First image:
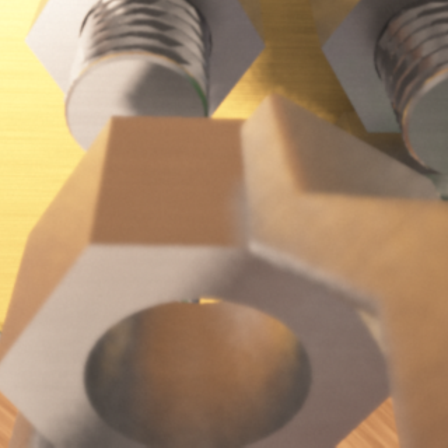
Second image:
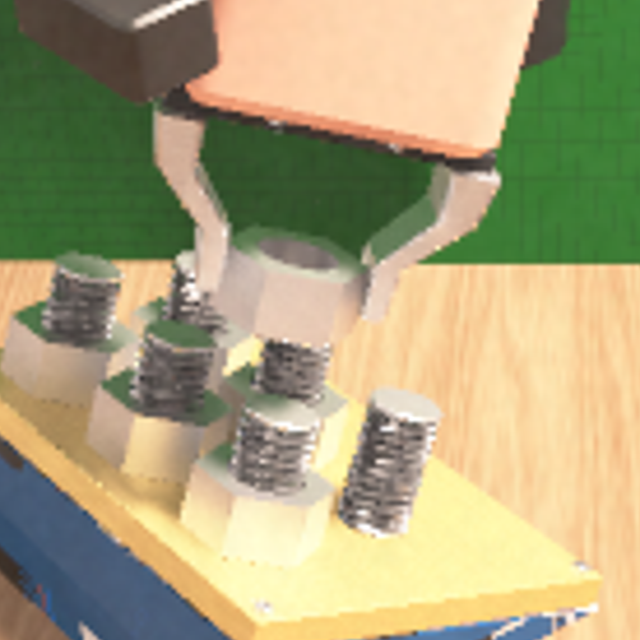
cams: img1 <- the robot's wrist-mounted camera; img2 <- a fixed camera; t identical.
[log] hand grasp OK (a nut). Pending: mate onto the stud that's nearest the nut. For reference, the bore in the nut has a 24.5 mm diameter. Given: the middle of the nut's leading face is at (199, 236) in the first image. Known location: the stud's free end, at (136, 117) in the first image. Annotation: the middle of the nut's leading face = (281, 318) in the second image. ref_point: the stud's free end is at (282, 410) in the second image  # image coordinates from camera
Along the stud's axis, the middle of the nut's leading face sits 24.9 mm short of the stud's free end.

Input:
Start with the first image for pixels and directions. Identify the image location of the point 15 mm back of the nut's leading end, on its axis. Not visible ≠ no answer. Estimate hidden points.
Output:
(198, 336)
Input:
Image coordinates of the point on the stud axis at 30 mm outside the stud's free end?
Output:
(116, 268)
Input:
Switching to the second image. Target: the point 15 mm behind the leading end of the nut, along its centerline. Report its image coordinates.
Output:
(293, 271)
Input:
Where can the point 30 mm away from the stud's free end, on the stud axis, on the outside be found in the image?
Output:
(307, 316)
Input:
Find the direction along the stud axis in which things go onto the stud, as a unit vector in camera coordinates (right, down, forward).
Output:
[-0.23, 0.88, 0.42]
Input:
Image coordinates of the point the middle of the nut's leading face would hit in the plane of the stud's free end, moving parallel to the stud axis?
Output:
(261, 395)
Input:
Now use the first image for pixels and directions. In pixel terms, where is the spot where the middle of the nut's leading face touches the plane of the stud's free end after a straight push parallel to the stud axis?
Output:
(200, 116)
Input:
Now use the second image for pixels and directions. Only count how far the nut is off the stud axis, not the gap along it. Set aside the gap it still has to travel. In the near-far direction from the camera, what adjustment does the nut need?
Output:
Move it nearer the camera.
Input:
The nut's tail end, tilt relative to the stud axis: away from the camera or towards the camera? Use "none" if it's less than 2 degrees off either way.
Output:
none
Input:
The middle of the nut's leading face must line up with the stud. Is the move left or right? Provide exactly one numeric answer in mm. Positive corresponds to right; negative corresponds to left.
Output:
+7.2
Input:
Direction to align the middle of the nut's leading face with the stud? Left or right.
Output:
right
